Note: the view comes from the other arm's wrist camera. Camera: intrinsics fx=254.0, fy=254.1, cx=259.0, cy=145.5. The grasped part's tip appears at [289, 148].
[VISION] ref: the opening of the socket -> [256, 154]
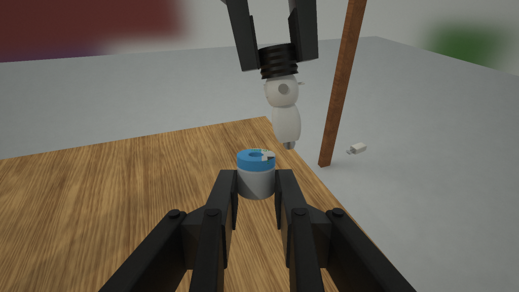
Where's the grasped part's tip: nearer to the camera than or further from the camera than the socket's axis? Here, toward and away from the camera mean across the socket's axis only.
Further
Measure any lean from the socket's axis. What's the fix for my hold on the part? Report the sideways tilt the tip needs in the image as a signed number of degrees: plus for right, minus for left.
-9°
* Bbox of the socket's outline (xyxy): [248, 151, 263, 156]
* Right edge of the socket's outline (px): [263, 154]
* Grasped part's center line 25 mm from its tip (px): [283, 106]
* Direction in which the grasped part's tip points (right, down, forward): [0.16, 0.95, 0.26]
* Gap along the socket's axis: 1.4 mm
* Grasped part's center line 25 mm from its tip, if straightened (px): [291, 105]
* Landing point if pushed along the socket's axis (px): [289, 150]
